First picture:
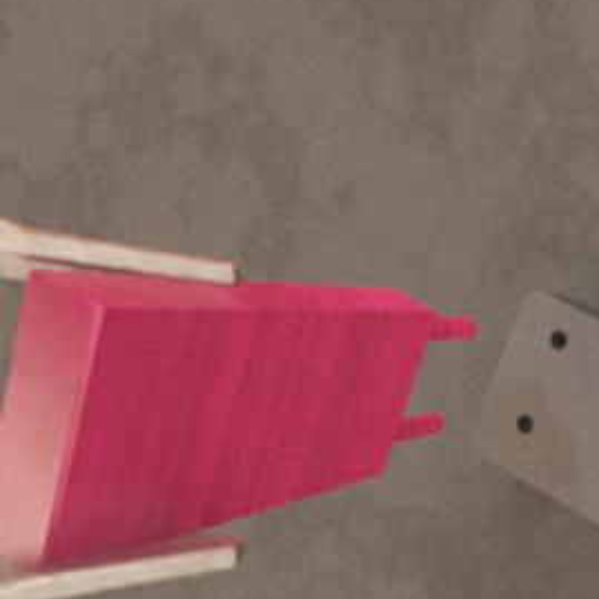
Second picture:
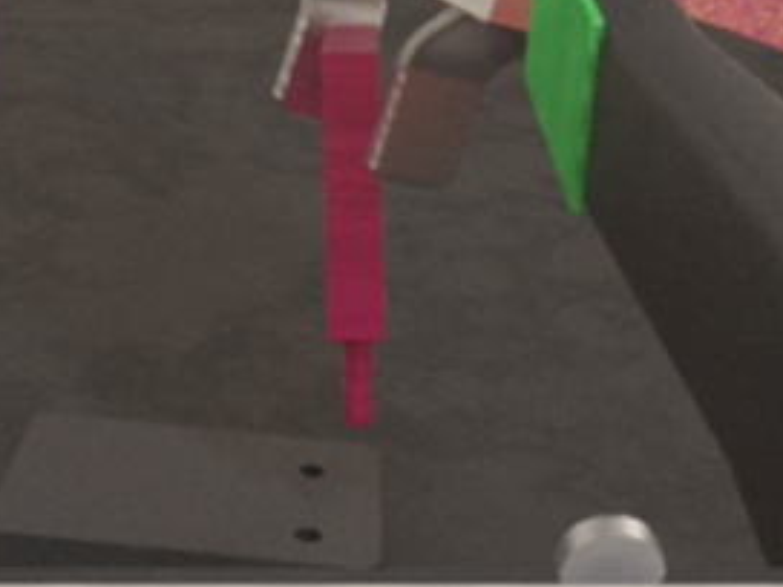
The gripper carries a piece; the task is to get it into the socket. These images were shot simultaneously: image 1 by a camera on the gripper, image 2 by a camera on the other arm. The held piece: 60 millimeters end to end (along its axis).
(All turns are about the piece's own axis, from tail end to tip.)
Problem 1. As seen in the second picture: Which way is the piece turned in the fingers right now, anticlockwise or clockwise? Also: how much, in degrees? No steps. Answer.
Clockwise, 27.3 degrees
